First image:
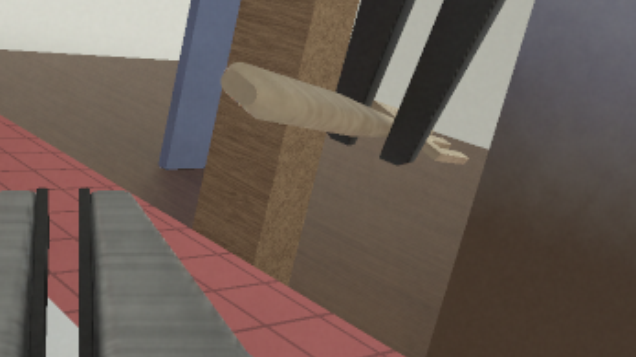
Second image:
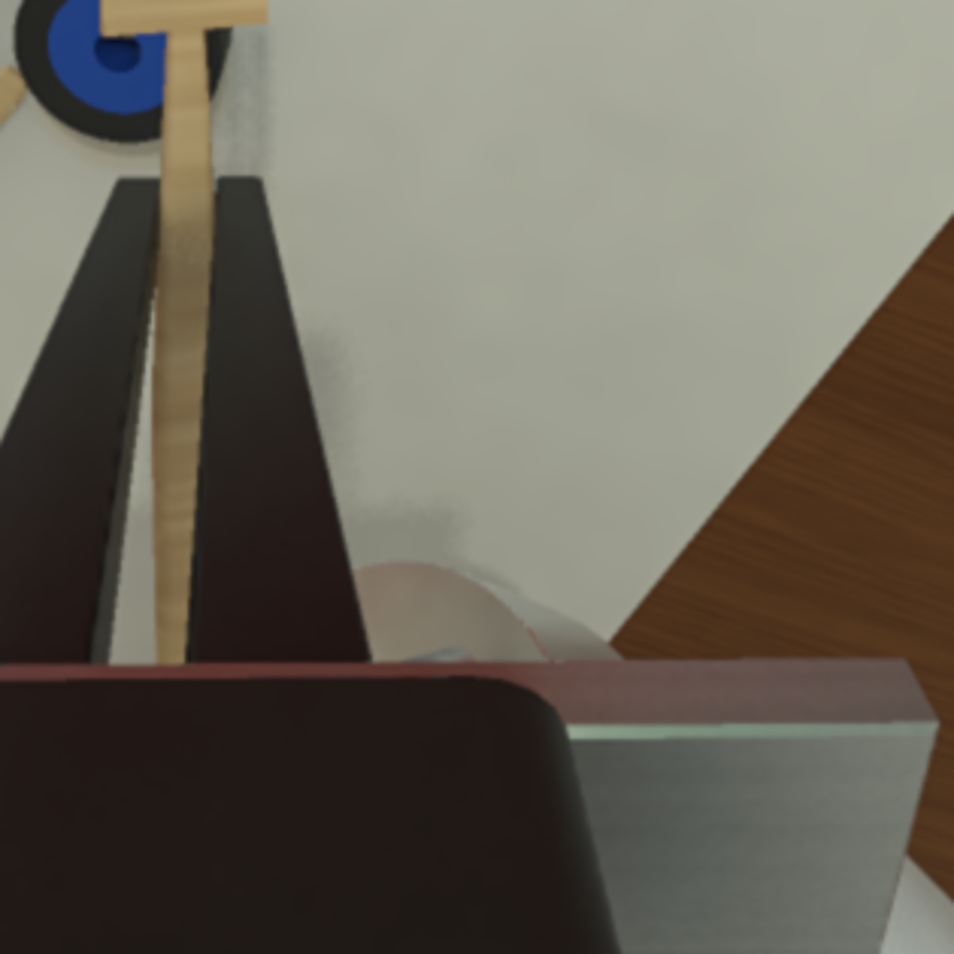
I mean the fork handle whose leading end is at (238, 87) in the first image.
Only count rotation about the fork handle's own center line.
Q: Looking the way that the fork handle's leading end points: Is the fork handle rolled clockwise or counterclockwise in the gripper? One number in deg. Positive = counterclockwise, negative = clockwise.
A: 18
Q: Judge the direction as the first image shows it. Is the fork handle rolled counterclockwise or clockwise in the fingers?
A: Clockwise
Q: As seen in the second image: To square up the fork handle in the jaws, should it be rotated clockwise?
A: Yes
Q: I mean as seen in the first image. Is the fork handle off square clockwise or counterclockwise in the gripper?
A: Clockwise
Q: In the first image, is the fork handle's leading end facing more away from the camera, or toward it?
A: Toward
